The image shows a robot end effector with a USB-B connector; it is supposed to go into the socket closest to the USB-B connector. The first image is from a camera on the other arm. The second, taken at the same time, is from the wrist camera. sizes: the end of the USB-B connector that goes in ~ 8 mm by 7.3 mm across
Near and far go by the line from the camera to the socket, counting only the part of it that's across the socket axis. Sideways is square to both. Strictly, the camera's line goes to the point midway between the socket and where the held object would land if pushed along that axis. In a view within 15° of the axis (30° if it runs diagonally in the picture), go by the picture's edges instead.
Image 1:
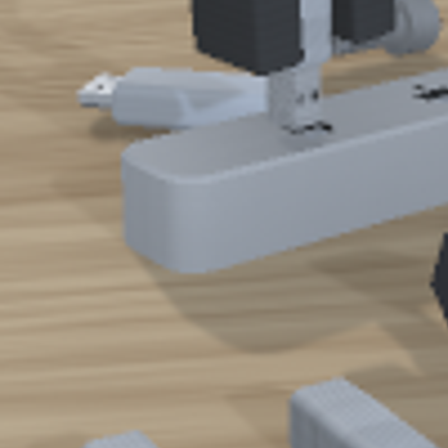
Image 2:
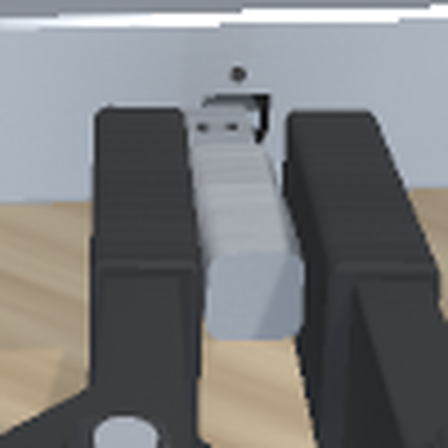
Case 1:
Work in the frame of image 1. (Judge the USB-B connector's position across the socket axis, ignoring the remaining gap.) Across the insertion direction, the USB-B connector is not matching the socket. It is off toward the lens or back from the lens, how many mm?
Toward the lens, 2 mm.
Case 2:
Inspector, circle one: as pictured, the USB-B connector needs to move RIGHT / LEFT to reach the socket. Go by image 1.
Right
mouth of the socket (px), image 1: x=310, y=128
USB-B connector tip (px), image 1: x=295, y=121
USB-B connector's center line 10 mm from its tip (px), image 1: x=295, y=70
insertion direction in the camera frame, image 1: [0.04, 0.94, 0.35]
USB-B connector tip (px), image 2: x=210, y=132
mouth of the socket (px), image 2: x=235, y=123
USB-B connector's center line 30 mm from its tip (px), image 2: x=248, y=271
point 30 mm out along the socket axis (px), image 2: x=289, y=249
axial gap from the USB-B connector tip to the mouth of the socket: 2 mm
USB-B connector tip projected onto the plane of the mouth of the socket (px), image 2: x=207, y=124
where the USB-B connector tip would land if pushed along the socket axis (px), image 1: x=294, y=131
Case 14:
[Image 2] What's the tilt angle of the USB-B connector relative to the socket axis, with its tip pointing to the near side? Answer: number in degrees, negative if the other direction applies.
1
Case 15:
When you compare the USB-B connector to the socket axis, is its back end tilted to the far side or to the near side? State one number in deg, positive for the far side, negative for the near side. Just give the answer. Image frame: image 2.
1
